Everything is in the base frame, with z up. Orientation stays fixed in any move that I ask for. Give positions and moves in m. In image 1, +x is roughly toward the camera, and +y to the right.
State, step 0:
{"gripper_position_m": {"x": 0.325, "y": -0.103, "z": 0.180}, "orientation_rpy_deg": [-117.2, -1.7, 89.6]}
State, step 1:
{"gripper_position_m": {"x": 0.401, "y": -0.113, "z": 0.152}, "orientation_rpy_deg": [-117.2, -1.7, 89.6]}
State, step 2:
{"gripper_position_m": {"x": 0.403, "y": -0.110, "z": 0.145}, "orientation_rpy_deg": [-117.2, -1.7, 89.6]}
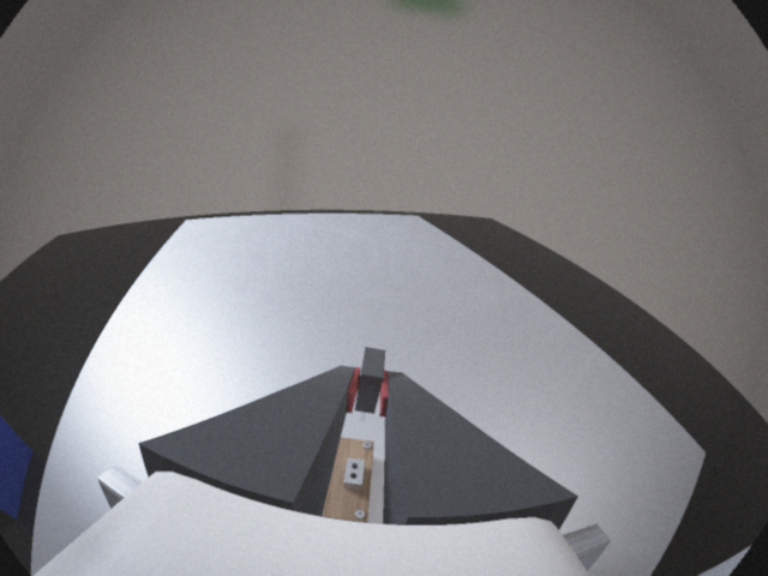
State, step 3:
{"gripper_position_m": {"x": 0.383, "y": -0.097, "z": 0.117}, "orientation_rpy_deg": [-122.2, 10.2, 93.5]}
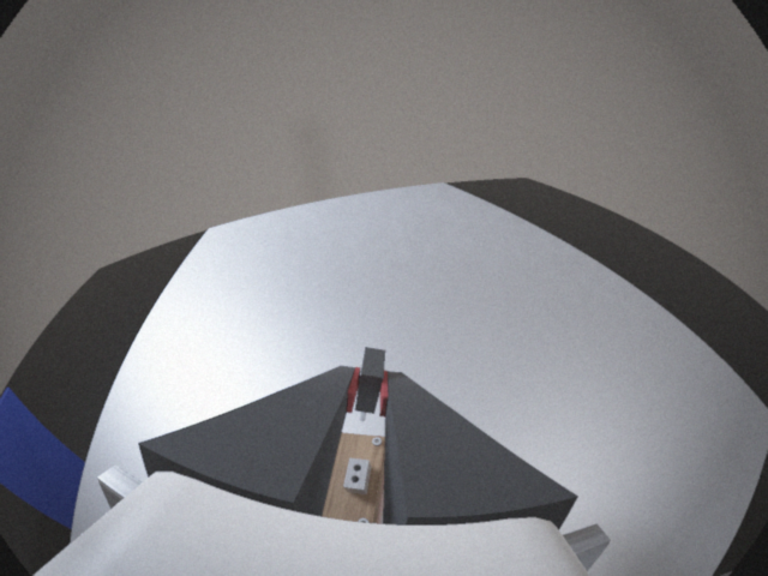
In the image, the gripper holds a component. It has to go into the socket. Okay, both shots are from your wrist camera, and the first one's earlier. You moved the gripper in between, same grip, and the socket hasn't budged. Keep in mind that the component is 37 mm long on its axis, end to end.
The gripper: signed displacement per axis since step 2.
{"x": -0.020, "y": 0.013, "z": -0.028}
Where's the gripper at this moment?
{"x": 0.383, "y": -0.097, "z": 0.117}
